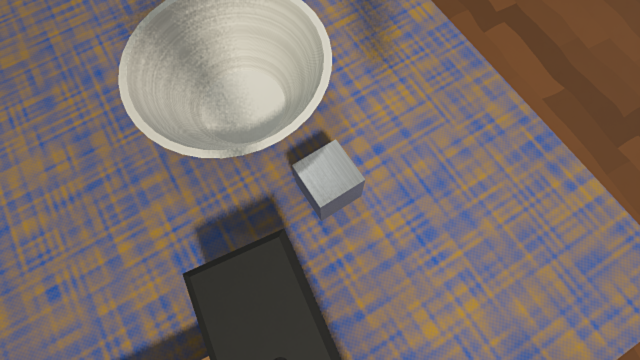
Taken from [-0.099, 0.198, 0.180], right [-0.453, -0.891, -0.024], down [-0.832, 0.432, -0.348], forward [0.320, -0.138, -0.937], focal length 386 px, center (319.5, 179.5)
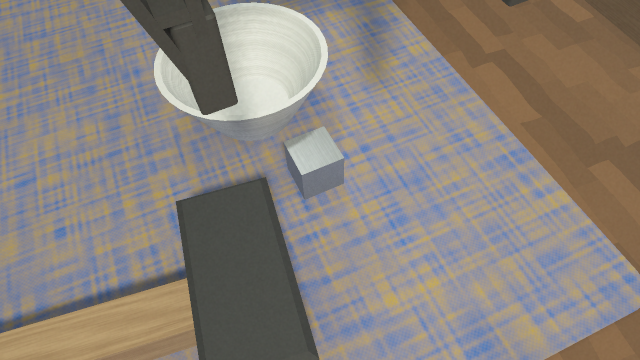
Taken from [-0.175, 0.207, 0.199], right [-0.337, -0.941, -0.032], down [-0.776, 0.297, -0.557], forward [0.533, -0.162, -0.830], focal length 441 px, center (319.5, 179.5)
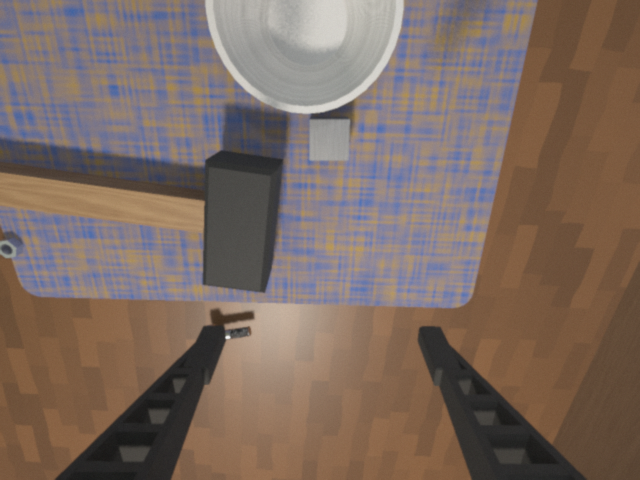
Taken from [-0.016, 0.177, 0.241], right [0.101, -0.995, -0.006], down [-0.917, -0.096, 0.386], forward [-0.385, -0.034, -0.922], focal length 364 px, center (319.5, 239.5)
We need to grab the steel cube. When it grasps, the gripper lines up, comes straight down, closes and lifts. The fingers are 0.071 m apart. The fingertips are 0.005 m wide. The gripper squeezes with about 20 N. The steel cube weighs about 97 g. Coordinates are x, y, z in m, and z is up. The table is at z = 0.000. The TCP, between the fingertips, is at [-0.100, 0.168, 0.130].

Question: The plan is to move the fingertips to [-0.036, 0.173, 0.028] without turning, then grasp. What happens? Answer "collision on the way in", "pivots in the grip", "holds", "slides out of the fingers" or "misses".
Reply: misses

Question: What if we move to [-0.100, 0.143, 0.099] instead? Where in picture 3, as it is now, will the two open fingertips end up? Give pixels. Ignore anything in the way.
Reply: [299, 294] and [456, 295]

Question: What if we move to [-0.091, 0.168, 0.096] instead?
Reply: [244, 269] and [403, 269]

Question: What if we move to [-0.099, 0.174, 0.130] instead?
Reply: [211, 329] and [403, 330]

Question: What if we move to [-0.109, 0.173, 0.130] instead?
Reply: [215, 352] and [402, 352]
